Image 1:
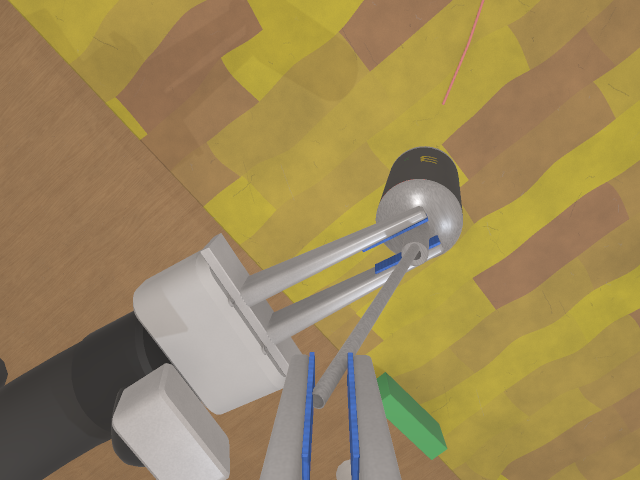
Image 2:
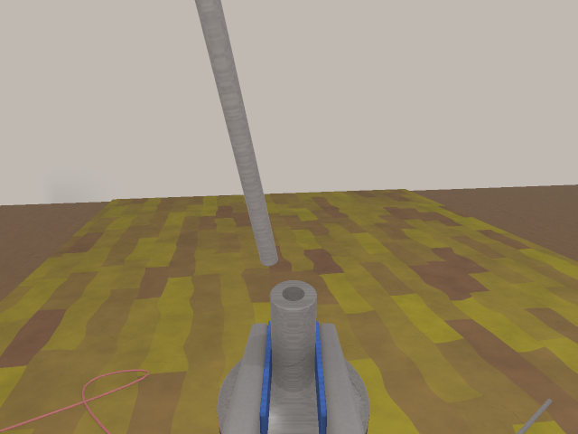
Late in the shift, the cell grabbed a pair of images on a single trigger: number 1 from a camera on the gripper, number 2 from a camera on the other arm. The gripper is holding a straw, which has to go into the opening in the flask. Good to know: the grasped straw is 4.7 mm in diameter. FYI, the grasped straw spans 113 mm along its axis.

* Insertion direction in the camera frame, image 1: [0.22, -0.41, 0.88]
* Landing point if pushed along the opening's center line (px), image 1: (415, 240)
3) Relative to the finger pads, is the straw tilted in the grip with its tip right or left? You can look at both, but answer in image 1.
Right
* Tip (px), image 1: (414, 248)
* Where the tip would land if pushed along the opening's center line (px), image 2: (270, 285)
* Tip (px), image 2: (269, 260)
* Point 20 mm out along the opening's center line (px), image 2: (293, 229)
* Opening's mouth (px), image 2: (293, 293)
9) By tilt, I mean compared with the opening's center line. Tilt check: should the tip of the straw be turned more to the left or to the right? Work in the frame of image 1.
left
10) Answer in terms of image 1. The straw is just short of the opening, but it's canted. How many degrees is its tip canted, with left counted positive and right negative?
-10°
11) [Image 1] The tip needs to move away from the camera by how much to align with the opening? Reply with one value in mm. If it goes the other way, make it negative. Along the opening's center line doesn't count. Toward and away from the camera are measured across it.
7
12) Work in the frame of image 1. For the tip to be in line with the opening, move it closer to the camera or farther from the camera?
Farther
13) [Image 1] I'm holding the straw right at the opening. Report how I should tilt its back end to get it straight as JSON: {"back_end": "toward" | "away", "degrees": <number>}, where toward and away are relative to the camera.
{"back_end": "away", "degrees": 4}
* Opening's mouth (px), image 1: (414, 254)
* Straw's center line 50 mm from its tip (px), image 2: (225, 74)
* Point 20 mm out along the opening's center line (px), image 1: (412, 274)
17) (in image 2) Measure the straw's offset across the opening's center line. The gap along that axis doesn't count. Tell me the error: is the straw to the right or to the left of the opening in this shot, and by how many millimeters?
To the left, 6 millimeters
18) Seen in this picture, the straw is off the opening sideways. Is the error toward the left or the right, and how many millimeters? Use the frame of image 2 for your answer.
Toward the left, 6 mm
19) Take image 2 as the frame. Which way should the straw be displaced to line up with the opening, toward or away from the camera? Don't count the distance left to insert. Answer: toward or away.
toward
